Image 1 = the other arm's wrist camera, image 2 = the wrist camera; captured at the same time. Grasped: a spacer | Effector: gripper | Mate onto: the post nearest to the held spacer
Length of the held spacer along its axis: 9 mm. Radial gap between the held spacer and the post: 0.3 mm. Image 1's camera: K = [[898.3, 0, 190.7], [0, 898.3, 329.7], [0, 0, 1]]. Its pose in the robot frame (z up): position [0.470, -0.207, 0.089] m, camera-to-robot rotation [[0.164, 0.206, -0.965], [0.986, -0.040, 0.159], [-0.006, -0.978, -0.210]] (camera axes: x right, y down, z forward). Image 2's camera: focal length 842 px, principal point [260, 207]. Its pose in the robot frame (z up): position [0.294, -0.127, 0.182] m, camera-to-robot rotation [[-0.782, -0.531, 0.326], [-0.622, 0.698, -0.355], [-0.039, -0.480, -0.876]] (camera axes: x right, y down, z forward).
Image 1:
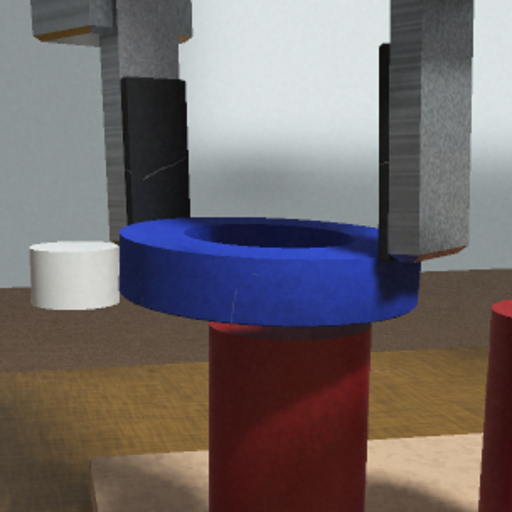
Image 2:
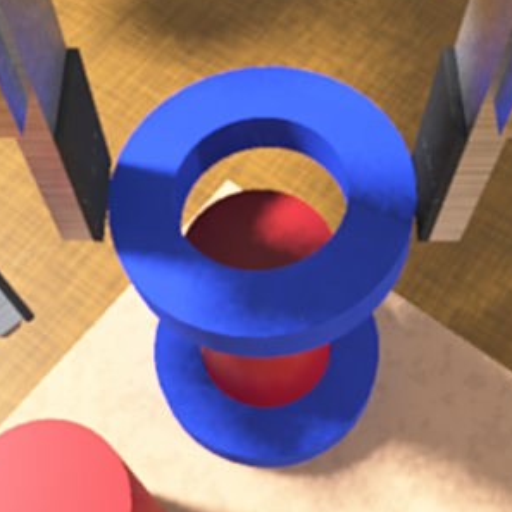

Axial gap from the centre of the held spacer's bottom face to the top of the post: 5 mm

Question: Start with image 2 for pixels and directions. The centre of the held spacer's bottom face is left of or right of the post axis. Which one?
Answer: Right

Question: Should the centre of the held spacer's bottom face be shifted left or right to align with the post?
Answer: Left

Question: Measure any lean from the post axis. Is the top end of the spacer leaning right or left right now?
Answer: Left

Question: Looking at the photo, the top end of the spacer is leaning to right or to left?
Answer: left
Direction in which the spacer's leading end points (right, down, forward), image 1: [-0.03, 0.97, 0.24]
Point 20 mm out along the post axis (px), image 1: [291, 196]
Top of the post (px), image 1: [289, 322]
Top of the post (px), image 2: [257, 257]
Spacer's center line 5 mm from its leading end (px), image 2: [261, 203]
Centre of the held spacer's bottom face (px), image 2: [264, 218]
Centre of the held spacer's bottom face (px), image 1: [266, 292]
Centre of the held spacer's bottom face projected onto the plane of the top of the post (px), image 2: [265, 233]
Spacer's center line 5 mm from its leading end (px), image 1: [268, 261]

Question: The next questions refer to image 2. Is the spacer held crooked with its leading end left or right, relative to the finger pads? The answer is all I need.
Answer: Right
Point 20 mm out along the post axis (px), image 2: [251, 196]

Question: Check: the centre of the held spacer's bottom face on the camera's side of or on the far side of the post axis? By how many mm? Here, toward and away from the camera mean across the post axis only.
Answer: 4 mm to the far side

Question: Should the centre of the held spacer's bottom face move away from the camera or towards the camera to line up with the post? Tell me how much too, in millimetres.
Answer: 4 mm towards
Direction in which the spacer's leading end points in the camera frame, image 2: [0.09, 0.48, 0.87]
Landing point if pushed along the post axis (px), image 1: [266, 325]
